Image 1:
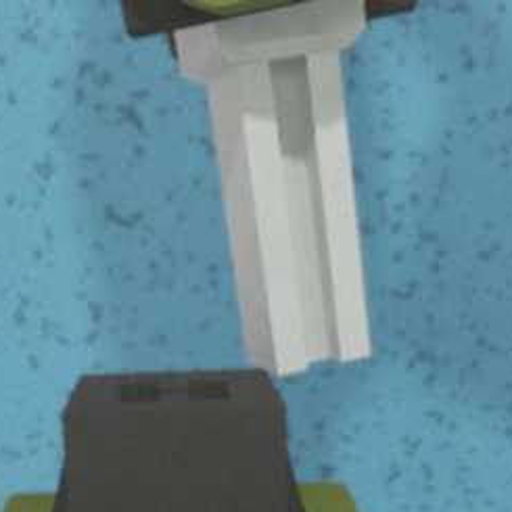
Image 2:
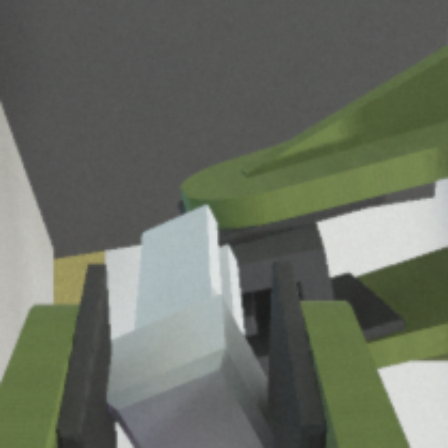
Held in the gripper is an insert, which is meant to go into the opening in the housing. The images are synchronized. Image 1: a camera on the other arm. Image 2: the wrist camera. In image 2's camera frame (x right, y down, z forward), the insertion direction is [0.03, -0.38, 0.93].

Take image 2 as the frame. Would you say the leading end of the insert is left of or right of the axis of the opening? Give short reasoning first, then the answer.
Tip at (190, 247), opening at (269, 323)
Gap along the axis ≈ 0.8 mm
Pushed straight in, it lands at (190, 245)
Its miss has a component of 76.9 px left
Scale that way ≈ 8.85 px/mm
Offset = 76.9 / 8.85 = 8.7 mm
Answer: left
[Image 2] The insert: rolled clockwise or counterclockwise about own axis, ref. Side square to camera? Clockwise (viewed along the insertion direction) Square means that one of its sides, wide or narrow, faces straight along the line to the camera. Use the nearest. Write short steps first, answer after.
Across its tip, its midline runs from (158, 261) to (222, 233)
Square to the camera, that would run from (154, 248) to (225, 247)
So it's rolled about 25° counterclockwise
Answer: counterclockwise
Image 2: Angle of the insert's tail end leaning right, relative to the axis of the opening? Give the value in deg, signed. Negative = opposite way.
2
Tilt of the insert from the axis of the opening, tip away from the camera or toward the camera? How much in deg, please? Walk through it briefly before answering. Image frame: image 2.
If it were straight, the insert would be seen about 19° from end-on
It's seen about 27° from end-on
Its tail end leans 27 - 19 = 8° away from the camera, so its tip points toward the camera
Answer: 8° toward
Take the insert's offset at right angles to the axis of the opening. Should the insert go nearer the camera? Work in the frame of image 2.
No
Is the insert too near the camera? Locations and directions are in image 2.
Yes
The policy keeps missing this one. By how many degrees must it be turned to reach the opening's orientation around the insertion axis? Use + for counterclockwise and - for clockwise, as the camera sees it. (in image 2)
-13°
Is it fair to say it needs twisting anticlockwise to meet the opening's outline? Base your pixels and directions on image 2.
No
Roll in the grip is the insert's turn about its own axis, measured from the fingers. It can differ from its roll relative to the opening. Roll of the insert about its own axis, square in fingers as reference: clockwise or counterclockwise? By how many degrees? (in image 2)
25° counterclockwise
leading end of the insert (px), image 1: (306, 358)
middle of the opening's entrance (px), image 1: (173, 388)
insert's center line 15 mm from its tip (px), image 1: (282, 168)
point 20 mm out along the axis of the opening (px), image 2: (280, 407)
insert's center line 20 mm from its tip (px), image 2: (191, 344)
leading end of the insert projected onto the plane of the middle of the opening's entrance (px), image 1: (306, 368)
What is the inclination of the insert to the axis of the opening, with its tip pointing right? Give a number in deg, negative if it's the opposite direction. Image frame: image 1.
8
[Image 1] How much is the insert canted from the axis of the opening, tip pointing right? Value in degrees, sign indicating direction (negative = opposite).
8
